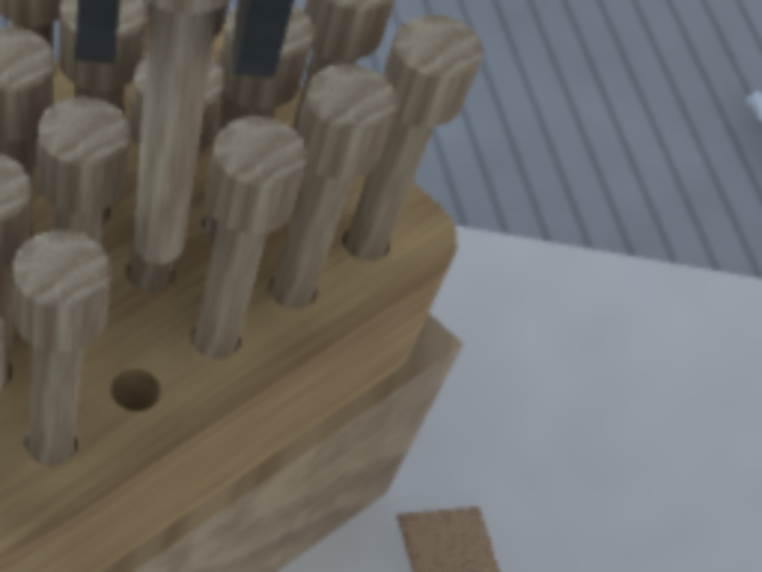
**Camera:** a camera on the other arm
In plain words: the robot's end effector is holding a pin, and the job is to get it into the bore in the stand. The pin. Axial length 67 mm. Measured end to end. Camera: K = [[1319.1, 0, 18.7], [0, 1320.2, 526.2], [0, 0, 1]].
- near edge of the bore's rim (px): [132, 410]
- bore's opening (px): [135, 389]
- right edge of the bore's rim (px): [160, 393]
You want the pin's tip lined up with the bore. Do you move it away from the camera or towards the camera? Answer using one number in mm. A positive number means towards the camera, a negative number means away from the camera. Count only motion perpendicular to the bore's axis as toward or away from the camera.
6.0
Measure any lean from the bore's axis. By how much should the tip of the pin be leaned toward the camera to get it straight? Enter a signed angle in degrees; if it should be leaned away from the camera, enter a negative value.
13°
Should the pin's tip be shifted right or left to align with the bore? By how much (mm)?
0.0 mm
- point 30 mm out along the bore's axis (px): [155, 264]
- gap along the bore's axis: 27.7 mm
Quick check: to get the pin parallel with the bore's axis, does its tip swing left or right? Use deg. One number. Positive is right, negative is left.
-1
